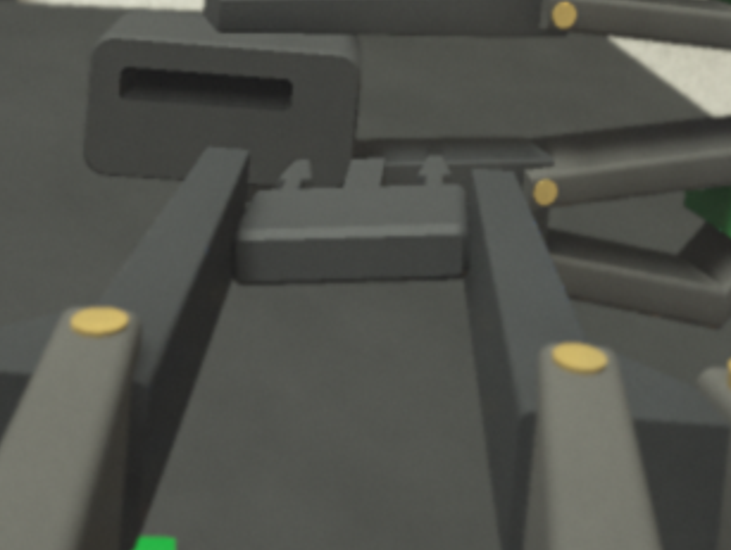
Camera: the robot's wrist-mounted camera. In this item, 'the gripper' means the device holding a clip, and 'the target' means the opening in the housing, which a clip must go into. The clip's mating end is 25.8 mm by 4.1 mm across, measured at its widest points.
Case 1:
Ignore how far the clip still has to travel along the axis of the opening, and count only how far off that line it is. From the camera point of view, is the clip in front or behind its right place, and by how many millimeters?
Behind, 6.3 mm

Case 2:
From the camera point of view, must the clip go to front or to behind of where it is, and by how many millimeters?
To front, 6.3 mm

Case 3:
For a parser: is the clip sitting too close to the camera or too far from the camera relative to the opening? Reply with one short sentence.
It is too far from the camera.

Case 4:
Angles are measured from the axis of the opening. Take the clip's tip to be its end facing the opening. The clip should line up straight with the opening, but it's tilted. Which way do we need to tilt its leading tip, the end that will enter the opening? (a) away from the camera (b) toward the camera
b

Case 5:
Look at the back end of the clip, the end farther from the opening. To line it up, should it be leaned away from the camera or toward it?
Away

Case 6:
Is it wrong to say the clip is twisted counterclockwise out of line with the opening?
No

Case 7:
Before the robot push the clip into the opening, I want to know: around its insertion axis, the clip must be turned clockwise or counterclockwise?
Clockwise

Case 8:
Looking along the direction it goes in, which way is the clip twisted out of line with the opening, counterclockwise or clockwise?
It's twisted 7° counterclockwise out of line.

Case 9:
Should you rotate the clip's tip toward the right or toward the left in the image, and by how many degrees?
Toward the left, 5°

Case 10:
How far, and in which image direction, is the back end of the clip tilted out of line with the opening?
5° to the left

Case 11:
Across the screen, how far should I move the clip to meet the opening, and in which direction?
27.3 mm to the left

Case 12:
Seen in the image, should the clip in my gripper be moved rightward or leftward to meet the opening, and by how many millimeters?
Leftward, 27.3 mm

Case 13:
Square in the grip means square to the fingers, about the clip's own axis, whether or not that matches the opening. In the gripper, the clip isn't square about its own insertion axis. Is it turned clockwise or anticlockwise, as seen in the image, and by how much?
anticlockwise, 7°

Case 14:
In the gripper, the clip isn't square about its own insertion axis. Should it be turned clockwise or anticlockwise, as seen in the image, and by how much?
clockwise, 7°

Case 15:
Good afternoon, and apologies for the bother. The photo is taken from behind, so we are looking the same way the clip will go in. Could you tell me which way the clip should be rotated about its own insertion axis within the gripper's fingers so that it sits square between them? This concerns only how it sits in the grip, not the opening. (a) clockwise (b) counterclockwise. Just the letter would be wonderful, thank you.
a
